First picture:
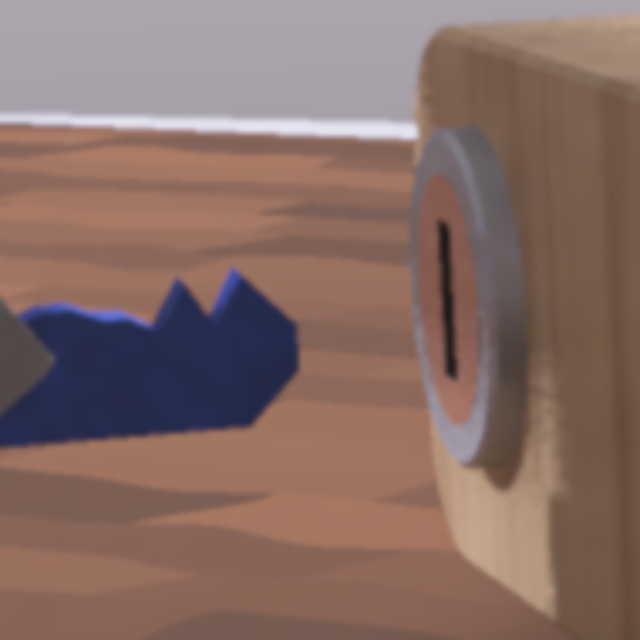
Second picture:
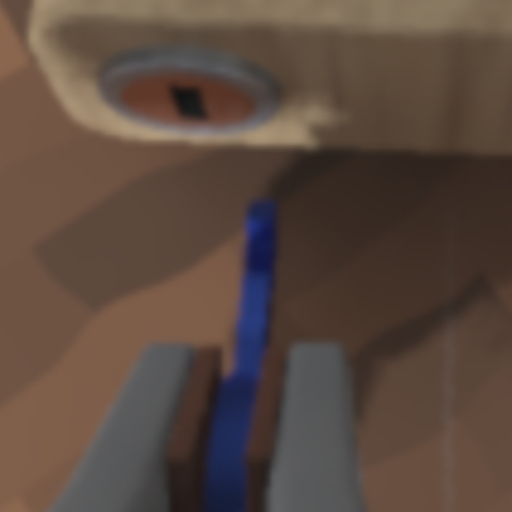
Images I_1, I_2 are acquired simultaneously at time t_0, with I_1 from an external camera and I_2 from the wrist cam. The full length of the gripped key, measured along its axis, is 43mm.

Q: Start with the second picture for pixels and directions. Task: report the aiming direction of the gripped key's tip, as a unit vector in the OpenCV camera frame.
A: [0.05, -0.94, 0.35]
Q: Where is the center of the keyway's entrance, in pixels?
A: (189, 102)
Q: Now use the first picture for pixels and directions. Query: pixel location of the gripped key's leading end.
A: (293, 343)
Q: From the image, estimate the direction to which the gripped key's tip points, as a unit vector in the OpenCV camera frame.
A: [0.95, -0.12, 0.28]
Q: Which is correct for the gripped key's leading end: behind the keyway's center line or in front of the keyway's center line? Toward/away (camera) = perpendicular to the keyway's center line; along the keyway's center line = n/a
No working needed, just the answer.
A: in front
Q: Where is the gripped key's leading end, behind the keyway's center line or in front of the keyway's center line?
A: in front
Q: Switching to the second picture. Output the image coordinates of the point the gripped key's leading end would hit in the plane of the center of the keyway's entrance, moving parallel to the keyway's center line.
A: (272, 107)
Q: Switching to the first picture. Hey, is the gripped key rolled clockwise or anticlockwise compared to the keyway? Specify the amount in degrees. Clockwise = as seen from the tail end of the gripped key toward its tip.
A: clockwise, 1°
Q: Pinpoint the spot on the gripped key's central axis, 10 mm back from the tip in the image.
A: (117, 357)
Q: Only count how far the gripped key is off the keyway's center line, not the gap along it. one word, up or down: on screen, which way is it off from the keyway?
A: down
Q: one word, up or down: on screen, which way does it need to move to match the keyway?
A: up
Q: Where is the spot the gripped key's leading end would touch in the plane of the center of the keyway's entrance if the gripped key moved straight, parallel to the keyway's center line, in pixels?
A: (487, 328)
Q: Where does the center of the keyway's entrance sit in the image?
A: (448, 300)
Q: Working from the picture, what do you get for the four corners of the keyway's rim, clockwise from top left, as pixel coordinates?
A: (437, 217), (451, 223), (459, 383), (445, 375)
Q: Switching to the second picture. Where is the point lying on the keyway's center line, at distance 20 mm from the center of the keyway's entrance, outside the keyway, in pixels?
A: (170, 280)
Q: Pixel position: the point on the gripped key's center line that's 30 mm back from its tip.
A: (240, 492)
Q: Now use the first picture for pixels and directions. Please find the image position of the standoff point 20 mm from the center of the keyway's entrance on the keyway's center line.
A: (109, 327)
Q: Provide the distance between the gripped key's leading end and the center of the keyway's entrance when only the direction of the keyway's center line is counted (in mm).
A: 11 mm
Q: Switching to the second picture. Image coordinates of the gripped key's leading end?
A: (264, 205)
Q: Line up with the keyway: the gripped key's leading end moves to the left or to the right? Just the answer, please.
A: left
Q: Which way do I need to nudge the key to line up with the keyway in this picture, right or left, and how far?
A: Left, 9 mm
